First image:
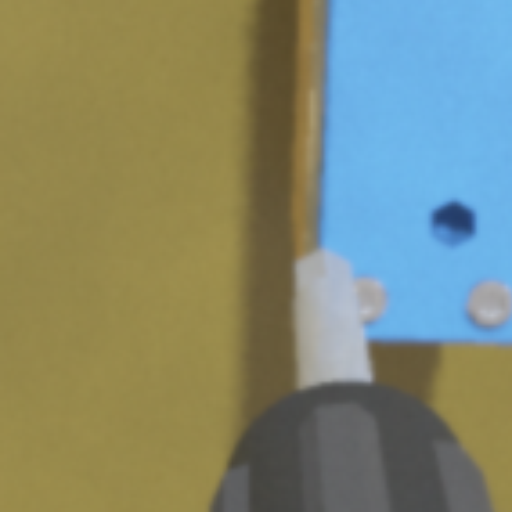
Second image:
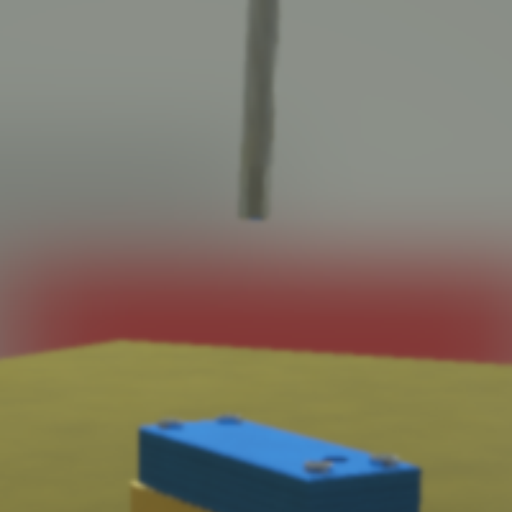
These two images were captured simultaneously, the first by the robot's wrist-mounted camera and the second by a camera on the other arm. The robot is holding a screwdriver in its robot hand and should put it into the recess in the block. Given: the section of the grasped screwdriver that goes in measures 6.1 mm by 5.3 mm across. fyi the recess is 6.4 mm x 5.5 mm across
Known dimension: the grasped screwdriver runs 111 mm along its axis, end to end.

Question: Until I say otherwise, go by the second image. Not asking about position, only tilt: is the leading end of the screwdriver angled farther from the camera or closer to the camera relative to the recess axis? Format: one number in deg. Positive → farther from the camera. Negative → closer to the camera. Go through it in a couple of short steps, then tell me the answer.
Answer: If it were straight, the screwdriver would be seen about 89° from end-on
It's seen about 85° from end-on
Its back end leans 89 - 85 = 4° closer to the camera, so its leading end points farther from the camera
So: 4
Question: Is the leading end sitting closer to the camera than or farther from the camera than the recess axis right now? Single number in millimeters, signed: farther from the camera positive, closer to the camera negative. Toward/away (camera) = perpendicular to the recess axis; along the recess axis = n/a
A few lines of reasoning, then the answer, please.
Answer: The second image: leading end at (253,218), recess at (335,459)
The first image: leading end at (322,276), recess at (453,224)
Let g be the gap along the axis, d the offset away from the second image's camera, and s the offset to the right in the second image
s ≈ -17.4 mm
In the second image it looks 46.6 mm out along the axis: 0.98 g + 0.17 d = 46.6
In the first image it looks -13.6 mm across the axis (right is positive): 0.87 d + 0.49 s = -13.6
Solving: g = 48.6 mm, d = -5.8 mm
So: -5.8
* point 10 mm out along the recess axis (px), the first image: (461,241)
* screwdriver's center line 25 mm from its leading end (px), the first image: (332,362)
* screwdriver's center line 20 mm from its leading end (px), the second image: (258,111)
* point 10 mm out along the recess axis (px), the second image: (336,411)
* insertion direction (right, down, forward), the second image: [0.00, 0.97, 0.24]
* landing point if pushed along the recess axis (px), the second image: (250,463)
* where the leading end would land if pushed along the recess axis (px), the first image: (309,185)
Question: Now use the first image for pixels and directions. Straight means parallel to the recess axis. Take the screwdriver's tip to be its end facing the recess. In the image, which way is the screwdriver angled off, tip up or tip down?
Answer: Tip up
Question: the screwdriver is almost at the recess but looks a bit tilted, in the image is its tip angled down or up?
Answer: its tip is angled up.
